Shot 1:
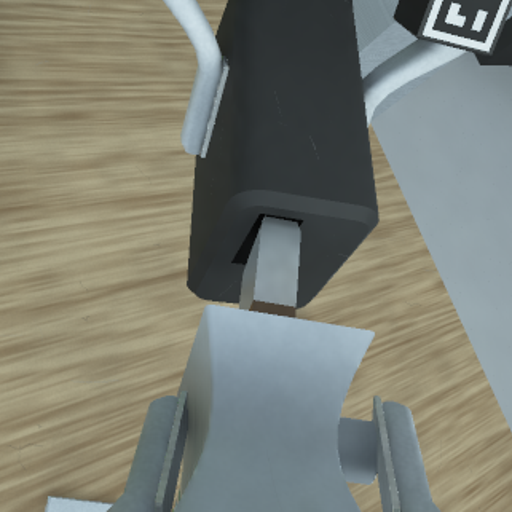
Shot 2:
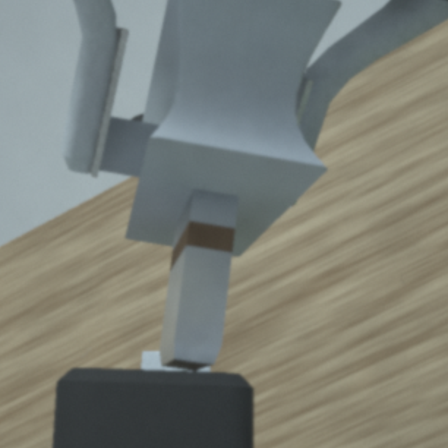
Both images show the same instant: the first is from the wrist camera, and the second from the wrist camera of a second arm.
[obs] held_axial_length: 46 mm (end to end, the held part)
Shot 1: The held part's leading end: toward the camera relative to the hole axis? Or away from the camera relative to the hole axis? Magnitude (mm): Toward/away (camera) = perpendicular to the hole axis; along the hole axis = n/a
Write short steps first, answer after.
Shot 1: leading end at (271,240), hole at (265,242)
Shot 2: leading end at (185,365), hole at (184,376)
Let g be the gap along the axis, d the offset away from shot 1's camera, and s the offset to the right in shot 1
s ≈ 1.0 mm
In shot 1 it looks -0.3 mm out along the axis: 0.88 g + 0.48 d = -0.3
In shot 2 it looks 1.6 mm out along the axis: 1.0 g - 0.06 d + 0.02 s = 1.6
Solving: g = 1.4 mm, d = -3.2 mm
Final answer: Toward, 3.2 mm

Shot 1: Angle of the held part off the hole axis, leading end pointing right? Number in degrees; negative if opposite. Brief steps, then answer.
Leading end at (271,240)
30 mm back along its center line: (254,424)
If it were straight, that would be at (274,426)
The difference has a component of 20.0 px left
At about 7.01 px/mm, that's 20.0 / 7.01 = 2.9 mm
Its rear end leans asin(2.9 / 30) = 6° that way, so its leading end points right
Final answer: 6

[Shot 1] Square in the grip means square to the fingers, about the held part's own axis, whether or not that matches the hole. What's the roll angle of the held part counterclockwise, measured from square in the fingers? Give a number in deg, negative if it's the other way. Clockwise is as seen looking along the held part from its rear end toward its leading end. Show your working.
Across its leading end, its midline runs from (256,238) to (287,243)
Square in the fingers, that would run from (255,239) to (287,241)
So it's rolled about 12° clockwise
Final answer: -12

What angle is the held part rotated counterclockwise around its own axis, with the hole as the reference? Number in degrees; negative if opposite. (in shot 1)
6

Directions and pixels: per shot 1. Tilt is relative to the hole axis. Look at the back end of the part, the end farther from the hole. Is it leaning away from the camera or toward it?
Toward it

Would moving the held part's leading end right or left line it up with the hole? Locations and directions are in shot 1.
Left
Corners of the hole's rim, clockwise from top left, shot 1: (260,213), (304,220), (270,268), (230,262)
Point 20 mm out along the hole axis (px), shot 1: (266,355)
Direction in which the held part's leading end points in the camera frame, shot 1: [0.07, -0.76, 0.64]
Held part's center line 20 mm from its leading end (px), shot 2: (202,233)
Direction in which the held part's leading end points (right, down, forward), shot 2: [-0.13, 0.97, -0.20]
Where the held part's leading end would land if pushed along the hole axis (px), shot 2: (185,375)
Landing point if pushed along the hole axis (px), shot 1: (271,233)

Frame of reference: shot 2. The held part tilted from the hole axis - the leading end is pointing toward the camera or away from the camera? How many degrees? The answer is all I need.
0°
